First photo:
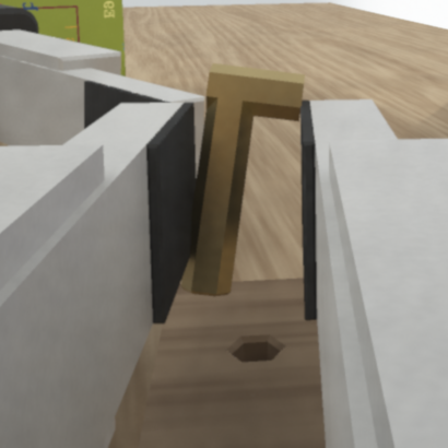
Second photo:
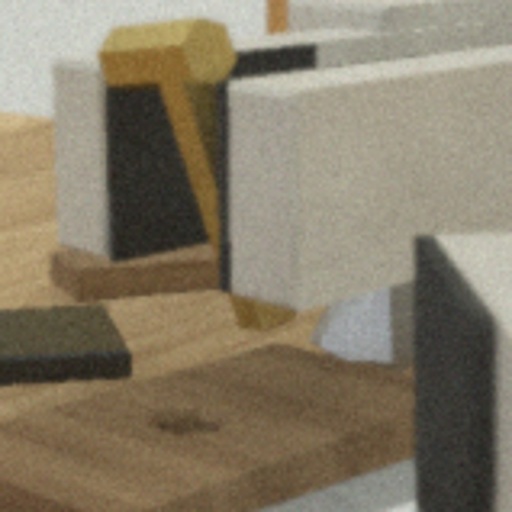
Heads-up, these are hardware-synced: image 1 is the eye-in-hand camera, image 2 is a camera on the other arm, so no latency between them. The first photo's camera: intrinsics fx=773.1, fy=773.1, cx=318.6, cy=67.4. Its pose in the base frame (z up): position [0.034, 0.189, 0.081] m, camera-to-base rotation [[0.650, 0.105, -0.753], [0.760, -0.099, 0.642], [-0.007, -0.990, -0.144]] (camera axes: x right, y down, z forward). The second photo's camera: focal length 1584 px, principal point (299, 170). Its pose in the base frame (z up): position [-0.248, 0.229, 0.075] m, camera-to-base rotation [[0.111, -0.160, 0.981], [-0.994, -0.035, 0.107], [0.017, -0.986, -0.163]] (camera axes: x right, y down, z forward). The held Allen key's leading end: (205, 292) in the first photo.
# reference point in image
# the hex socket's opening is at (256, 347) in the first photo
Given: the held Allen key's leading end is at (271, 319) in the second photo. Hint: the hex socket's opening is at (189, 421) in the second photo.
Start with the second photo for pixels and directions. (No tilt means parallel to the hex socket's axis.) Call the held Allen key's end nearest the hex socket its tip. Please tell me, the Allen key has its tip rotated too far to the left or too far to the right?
Too far to the right.

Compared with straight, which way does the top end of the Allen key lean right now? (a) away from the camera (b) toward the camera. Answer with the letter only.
b

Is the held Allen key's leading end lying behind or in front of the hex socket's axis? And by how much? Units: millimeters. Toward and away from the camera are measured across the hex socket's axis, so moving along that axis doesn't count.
In front, 1 mm

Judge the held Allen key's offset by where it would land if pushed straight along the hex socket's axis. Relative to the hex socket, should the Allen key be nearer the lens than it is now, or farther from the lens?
Farther

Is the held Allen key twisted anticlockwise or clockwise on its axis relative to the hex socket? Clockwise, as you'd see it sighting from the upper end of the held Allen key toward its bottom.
Clockwise

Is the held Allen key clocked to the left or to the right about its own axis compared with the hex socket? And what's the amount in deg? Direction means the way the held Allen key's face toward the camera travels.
Left, 4 degrees

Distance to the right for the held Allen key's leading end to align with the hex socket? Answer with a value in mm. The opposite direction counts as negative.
-10

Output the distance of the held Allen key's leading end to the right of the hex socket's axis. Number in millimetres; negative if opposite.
10

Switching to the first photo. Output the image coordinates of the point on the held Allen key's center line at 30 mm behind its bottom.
(230, 109)

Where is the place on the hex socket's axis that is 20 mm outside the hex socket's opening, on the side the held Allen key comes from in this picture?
(253, 236)

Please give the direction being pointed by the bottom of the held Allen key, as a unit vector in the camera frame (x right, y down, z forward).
[-0.12, 0.98, -0.15]

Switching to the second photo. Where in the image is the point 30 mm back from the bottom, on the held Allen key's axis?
(195, 80)

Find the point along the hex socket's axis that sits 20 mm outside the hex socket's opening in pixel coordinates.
(190, 258)

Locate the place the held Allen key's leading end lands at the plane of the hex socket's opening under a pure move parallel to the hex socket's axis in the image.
(270, 425)

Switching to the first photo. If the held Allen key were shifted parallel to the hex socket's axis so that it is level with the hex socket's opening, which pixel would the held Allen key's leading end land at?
(207, 368)

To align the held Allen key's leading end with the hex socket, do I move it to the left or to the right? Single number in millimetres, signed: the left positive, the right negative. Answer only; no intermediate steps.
-8

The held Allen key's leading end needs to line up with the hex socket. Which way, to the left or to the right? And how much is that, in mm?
Right, 8 mm
